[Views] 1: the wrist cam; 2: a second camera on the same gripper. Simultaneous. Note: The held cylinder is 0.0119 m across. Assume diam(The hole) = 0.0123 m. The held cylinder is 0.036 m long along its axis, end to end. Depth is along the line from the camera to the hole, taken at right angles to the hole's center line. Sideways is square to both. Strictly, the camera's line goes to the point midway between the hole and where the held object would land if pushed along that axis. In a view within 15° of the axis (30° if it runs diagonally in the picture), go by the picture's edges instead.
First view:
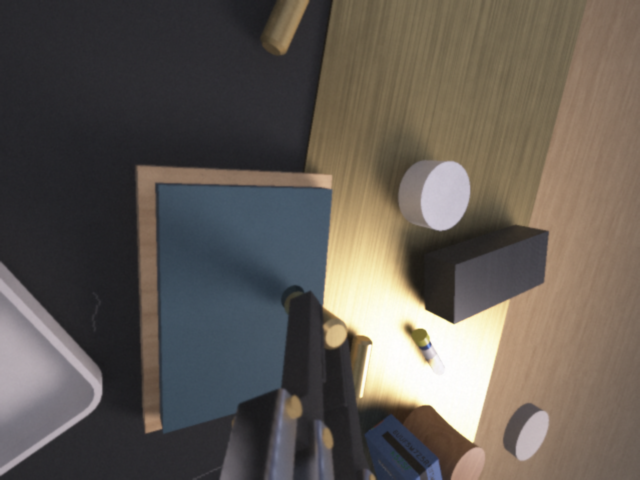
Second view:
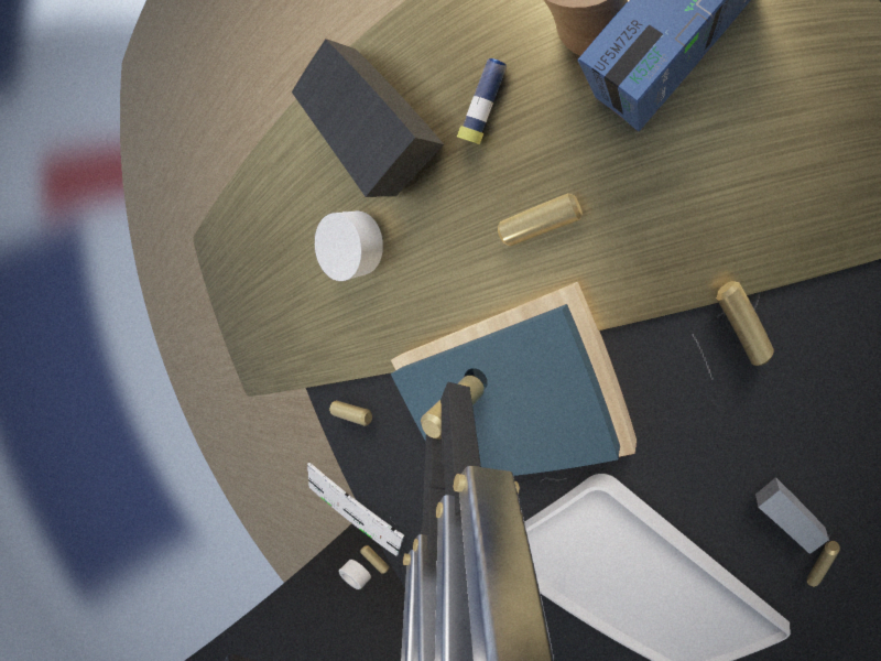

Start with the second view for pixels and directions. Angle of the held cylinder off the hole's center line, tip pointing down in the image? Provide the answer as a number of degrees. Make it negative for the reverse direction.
-1
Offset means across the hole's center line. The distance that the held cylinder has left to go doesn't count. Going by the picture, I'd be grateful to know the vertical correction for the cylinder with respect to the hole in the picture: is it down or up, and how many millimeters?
Up, 1.3 mm
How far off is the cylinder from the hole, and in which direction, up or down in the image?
1.3 mm down
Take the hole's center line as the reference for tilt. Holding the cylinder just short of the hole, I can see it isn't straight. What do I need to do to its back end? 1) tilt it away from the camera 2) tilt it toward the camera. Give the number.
2
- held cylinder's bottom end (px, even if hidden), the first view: (295,303)
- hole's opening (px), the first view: (293,297)
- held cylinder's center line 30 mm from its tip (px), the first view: (327,329)
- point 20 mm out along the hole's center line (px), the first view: (314,314)
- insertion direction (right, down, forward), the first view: [-0.49, -0.21, 0.85]
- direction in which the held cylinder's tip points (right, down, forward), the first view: [-0.45, -0.16, 0.88]
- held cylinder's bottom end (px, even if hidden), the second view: (474,385)
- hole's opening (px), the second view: (475,380)
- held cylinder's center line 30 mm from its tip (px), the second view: (439,420)
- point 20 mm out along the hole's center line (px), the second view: (455,399)
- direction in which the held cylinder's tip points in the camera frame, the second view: [0.53, -0.36, 0.77]
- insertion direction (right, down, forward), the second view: [0.52, -0.31, 0.80]
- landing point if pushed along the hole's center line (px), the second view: (478,381)
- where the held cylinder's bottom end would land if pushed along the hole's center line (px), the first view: (291,300)
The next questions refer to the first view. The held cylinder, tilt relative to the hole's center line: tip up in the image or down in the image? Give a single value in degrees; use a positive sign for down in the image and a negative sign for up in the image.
0
